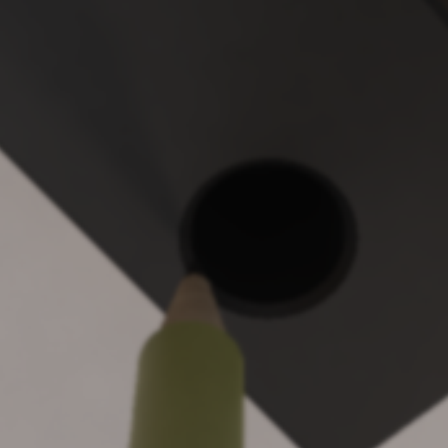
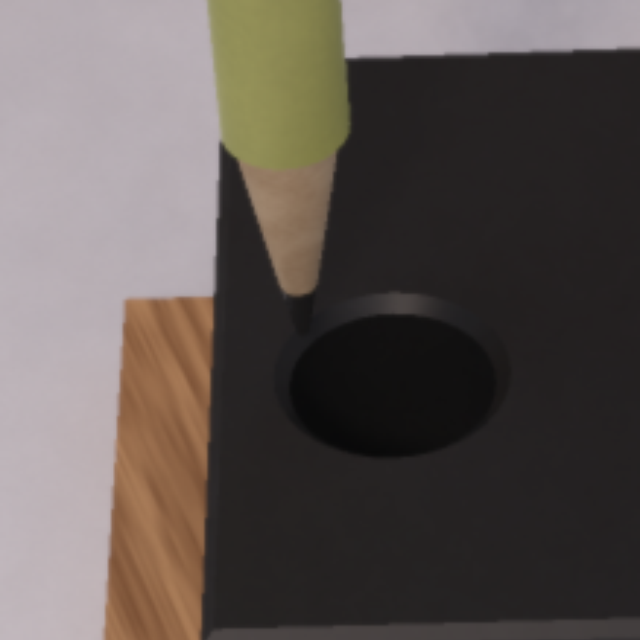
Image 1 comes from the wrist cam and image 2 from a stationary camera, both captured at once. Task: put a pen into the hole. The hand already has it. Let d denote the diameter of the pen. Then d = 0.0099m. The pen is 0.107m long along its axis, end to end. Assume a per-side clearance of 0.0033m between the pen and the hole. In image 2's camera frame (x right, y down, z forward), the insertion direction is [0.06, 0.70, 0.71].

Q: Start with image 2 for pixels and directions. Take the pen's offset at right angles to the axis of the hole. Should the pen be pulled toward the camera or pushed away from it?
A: pulled
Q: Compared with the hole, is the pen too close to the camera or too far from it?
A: Too far
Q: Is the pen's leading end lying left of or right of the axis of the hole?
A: Left
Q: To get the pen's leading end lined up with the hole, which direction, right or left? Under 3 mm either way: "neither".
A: Right
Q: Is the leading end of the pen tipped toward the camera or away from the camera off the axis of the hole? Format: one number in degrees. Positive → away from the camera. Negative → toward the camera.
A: -1
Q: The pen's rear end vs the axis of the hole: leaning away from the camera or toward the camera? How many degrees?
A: Away, 1°
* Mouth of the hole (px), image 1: (268, 240)
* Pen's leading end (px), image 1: (195, 264)
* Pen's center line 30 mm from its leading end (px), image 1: (187, 418)
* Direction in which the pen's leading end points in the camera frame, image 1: [0.05, -0.36, 0.93]
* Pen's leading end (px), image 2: (302, 331)
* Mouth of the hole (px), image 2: (392, 373)
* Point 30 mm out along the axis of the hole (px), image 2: (377, 86)
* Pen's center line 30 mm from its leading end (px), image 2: (277, 37)
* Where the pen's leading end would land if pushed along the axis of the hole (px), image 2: (303, 346)
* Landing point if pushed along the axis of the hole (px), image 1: (195, 257)
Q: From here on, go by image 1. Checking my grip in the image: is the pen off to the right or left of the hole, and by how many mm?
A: Left, 7.7 mm
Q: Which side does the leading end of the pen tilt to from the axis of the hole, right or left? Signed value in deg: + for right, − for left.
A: 1
